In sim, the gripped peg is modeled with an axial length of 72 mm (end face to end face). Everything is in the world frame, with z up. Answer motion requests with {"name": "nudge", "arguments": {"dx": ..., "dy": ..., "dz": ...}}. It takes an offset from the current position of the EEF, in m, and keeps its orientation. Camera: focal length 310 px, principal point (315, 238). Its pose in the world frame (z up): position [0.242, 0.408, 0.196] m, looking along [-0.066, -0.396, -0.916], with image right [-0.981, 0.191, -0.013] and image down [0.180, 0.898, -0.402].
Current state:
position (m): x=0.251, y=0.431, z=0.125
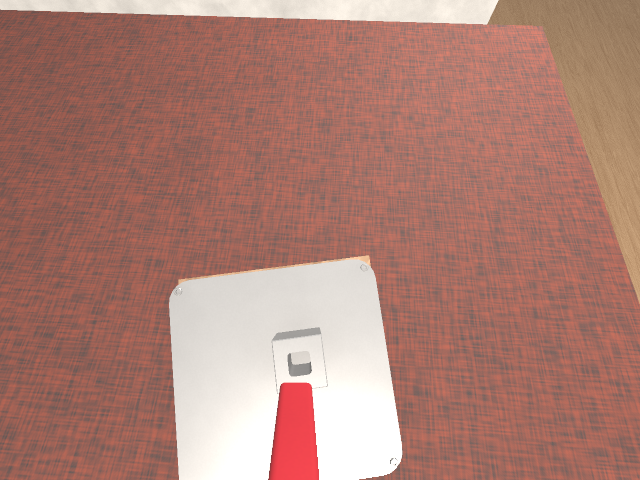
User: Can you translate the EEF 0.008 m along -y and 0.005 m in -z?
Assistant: {"name": "nudge", "arguments": {"dx": 0.000, "dy": -0.008, "dz": -0.005}}
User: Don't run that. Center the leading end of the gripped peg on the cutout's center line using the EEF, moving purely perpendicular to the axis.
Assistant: {"name": "nudge", "arguments": {"dx": 0.000, "dy": 0.000, "dz": 0.000}}
